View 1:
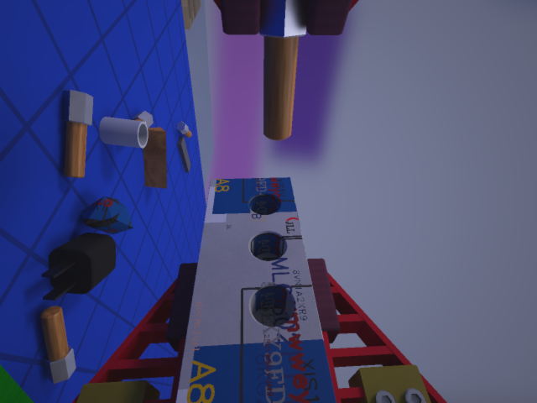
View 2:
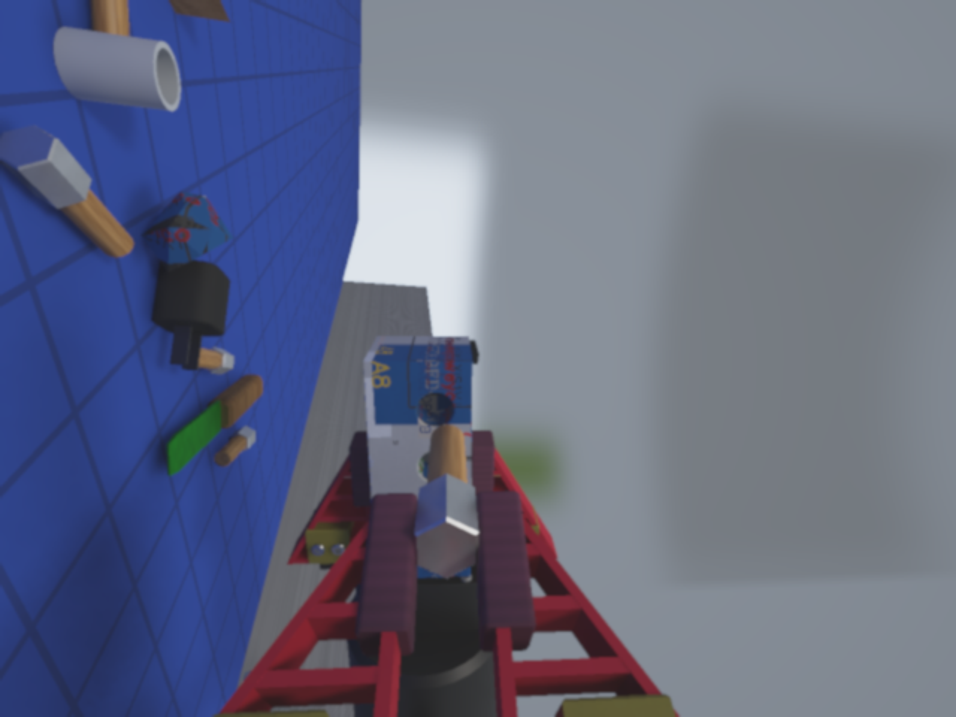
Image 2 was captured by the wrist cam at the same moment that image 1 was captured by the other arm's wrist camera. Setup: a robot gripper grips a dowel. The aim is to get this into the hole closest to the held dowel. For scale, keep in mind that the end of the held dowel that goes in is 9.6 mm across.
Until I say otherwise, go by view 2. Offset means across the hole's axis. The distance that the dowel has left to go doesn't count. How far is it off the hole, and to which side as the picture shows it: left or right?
4.2 mm to the right
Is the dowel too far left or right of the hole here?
right
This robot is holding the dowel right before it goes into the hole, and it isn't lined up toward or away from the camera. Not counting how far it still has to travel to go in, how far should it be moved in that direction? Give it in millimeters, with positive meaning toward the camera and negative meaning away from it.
-3.7 mm
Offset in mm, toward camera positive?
3.7 mm
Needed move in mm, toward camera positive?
-3.7 mm
